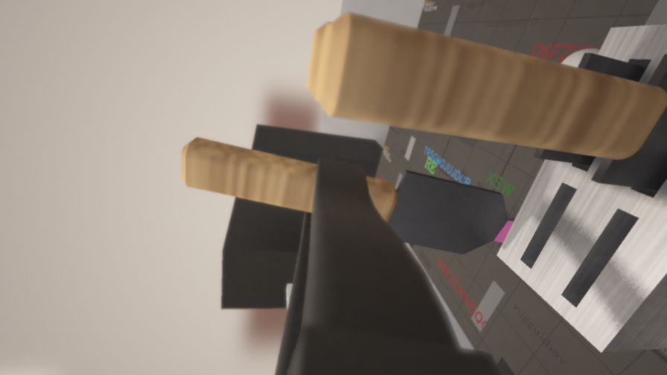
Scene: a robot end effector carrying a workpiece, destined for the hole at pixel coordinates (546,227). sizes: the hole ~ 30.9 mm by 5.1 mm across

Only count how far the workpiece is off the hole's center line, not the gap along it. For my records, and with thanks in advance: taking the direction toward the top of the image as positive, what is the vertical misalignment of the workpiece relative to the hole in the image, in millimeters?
-1.7 mm
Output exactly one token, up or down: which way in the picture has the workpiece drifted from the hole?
down
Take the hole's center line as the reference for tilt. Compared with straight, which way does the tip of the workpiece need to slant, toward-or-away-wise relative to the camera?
Away from the camera
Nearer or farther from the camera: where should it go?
nearer
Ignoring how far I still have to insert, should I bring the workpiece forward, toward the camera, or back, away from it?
I should bring it forward.
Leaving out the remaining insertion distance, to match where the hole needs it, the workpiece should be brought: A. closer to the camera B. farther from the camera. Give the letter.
A
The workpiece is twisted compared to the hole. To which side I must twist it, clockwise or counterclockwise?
Counterclockwise
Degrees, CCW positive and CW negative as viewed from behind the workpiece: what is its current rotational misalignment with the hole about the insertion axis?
-7.5°
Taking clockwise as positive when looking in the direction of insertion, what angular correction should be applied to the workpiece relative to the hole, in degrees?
-7.5°
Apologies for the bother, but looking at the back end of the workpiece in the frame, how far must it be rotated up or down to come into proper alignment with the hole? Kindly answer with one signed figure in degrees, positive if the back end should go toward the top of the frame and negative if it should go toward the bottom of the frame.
-8.0°
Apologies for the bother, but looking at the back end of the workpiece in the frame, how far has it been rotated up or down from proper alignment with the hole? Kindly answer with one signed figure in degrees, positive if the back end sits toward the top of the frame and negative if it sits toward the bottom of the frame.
+8.0°
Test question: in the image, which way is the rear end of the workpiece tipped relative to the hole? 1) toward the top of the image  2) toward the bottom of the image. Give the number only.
1
